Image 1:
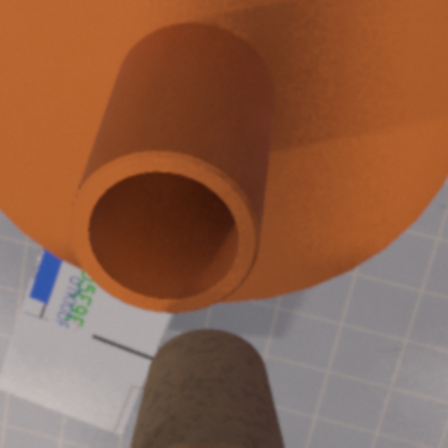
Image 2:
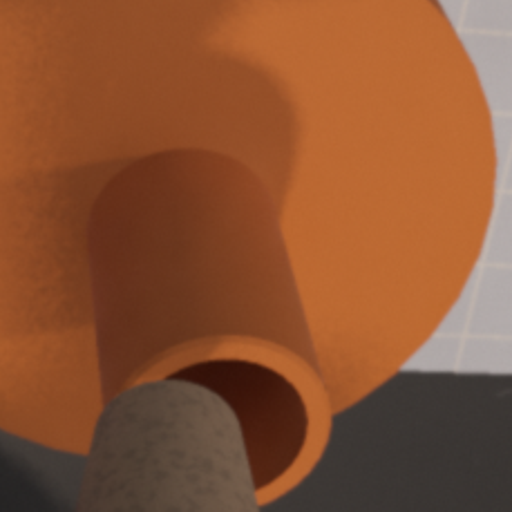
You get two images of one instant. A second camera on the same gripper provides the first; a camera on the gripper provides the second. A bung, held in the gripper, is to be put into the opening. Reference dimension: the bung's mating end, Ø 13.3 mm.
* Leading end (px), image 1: (207, 377)
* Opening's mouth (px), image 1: (163, 237)
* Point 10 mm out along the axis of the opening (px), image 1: (148, 304)
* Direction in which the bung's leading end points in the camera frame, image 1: [0.00, -0.42, 0.91]
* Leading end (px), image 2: (167, 439)
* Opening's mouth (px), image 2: (219, 431)
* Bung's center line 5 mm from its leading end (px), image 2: (167, 489)
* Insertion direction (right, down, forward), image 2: [-0.10, -0.42, 0.90]
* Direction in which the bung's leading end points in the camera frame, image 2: [0.00, -0.42, 0.91]
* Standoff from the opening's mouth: 9.5 mm
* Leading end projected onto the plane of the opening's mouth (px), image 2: (155, 353)
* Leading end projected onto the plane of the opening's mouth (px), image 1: (217, 310)
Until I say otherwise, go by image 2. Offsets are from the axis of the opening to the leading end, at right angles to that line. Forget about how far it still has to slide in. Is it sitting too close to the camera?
Yes
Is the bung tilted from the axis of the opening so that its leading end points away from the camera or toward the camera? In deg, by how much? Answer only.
Away, 1°
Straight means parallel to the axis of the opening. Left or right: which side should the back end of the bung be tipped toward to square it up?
Right
